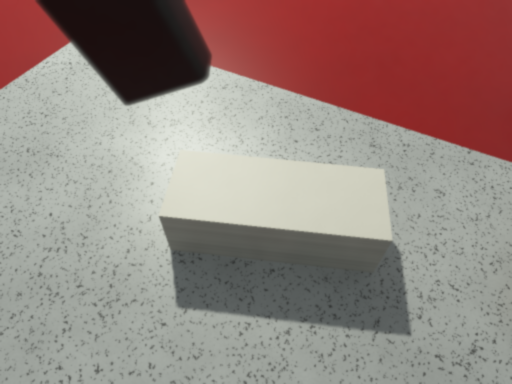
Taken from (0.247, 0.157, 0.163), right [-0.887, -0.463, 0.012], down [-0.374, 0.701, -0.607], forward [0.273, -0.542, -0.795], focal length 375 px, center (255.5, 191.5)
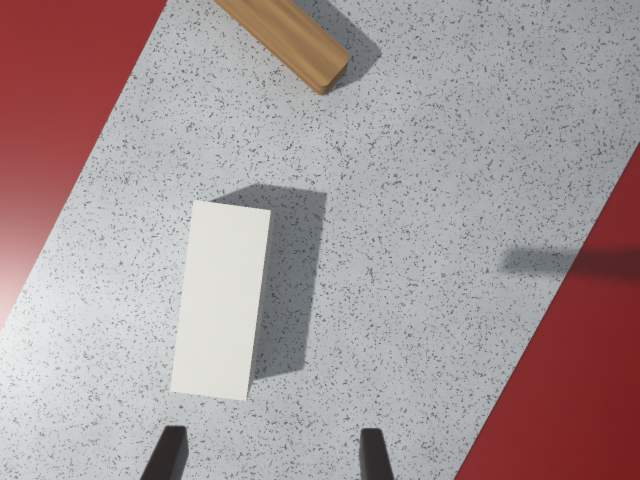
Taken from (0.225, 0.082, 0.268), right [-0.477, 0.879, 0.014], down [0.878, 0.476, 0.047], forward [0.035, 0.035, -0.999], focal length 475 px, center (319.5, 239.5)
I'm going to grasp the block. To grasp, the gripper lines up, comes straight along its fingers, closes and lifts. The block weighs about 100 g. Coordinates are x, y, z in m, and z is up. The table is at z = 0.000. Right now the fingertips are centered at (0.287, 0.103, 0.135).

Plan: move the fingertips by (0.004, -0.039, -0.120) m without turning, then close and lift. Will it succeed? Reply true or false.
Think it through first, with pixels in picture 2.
Open fingertips: (179, 307) and (271, 309)
Their height above the table: 0.015 m
Way in: clear.
The fingers overlap it by 0.018 m from their tips.
Width at the pads: 0.039 m
Once gripped, the pads press on it about 5° from head-on.
Weight: about 100 g
Center of mass: (225, 296)
The pads can hold that.
Answer: true

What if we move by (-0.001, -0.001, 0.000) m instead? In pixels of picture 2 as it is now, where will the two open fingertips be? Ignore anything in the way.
(186, 435) and (358, 438)

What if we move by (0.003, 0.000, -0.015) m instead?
(195, 427) and (350, 429)
